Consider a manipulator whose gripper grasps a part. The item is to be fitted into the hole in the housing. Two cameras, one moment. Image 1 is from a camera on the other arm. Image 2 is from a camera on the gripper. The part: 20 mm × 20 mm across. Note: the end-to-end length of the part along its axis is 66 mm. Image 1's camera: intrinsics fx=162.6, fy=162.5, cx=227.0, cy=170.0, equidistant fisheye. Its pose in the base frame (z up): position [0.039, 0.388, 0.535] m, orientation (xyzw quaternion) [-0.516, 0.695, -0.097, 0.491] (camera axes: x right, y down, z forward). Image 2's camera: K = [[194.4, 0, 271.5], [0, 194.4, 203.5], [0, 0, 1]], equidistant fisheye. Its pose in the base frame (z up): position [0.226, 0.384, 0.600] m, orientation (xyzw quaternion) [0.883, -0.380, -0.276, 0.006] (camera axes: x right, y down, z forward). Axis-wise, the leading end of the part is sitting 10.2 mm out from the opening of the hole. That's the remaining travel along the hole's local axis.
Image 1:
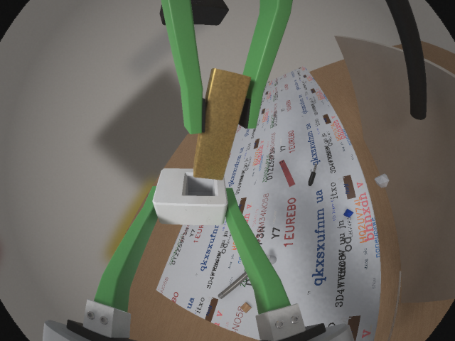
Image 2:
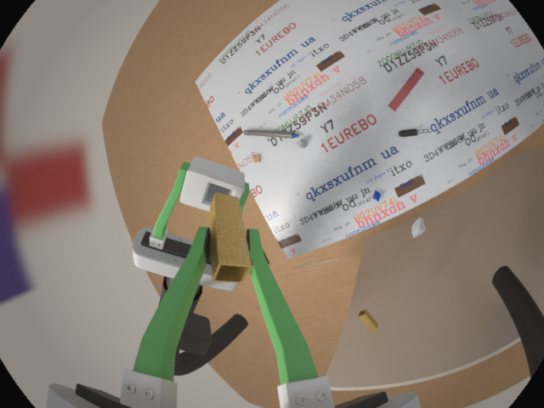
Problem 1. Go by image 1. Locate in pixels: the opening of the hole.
(200, 183)
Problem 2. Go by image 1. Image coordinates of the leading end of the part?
(207, 170)
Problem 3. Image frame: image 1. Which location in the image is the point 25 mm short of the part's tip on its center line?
(214, 137)
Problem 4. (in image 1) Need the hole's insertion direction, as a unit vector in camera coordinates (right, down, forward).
[-0.12, 0.78, 0.62]
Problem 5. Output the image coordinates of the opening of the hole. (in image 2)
(218, 197)
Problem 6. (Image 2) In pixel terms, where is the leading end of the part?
(223, 204)
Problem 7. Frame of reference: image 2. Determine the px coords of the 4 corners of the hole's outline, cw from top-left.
(210, 184), (233, 191), (225, 208), (203, 202)
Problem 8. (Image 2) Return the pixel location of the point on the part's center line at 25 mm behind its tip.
(225, 225)
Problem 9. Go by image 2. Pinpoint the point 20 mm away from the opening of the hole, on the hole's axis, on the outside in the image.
(215, 212)
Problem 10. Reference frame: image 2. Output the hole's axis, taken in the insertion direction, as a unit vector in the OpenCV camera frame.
[-0.10, -0.64, 0.76]
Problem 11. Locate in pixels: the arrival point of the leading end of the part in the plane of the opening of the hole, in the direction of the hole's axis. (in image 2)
(224, 196)
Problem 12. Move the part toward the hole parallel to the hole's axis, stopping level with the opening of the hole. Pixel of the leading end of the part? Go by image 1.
(207, 180)
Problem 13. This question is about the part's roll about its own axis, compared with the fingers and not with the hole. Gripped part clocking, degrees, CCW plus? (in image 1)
-18°
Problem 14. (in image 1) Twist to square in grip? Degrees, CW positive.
-18°
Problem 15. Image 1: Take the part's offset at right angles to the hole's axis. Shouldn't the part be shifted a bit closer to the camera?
Yes
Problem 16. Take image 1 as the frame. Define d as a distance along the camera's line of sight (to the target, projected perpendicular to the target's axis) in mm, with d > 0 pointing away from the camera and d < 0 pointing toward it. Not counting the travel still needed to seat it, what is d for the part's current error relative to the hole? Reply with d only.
2.8
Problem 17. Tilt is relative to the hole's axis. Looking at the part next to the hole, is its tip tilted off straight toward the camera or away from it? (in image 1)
Its tip is tilted off toward the camera.
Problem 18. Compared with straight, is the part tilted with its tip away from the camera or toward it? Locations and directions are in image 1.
It's tilted with its tip toward the camera.
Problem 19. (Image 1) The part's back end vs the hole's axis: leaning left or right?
right
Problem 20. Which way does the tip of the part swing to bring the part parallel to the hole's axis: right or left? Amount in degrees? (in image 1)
7° right
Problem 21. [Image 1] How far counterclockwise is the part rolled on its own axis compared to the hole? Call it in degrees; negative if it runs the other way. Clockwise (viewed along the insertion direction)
+2
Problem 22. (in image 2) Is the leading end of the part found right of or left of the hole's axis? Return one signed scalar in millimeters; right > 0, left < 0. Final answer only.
+5.4
